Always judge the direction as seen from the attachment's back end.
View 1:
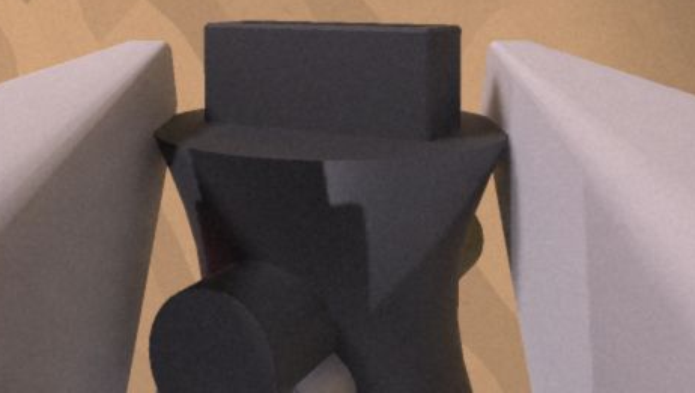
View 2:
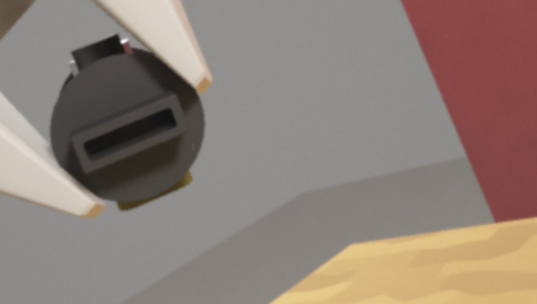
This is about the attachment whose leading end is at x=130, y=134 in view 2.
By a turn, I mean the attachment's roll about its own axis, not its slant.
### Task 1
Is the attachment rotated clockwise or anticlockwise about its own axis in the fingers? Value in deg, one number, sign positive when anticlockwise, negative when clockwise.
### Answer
27
